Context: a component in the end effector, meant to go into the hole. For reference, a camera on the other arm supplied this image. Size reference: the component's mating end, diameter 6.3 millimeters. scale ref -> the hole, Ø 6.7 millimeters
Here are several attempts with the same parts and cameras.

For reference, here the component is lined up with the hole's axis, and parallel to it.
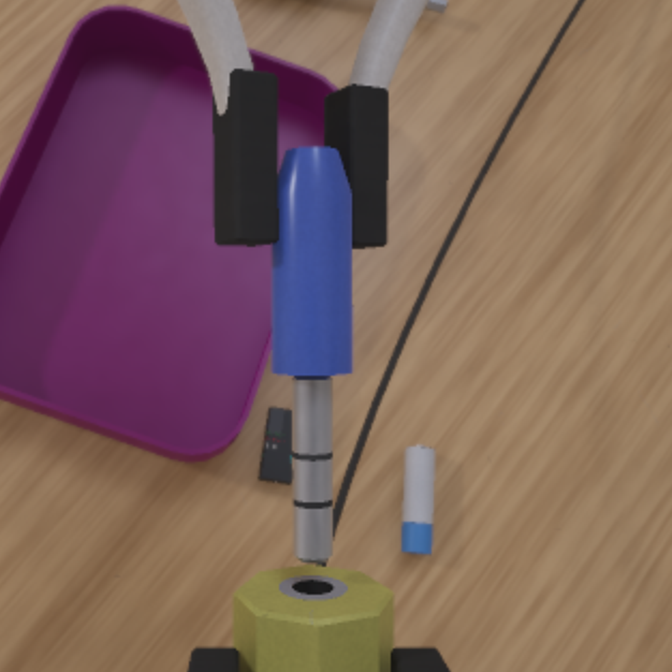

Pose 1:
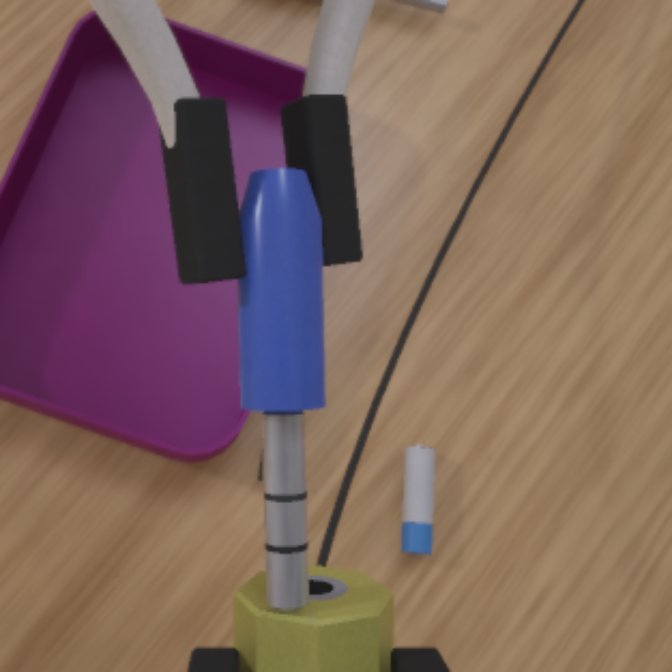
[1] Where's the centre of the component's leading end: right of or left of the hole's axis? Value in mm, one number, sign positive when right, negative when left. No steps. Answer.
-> -3.9

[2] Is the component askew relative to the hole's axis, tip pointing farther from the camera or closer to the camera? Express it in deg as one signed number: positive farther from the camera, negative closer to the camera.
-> -2

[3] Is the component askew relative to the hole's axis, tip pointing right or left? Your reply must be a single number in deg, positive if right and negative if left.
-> 1
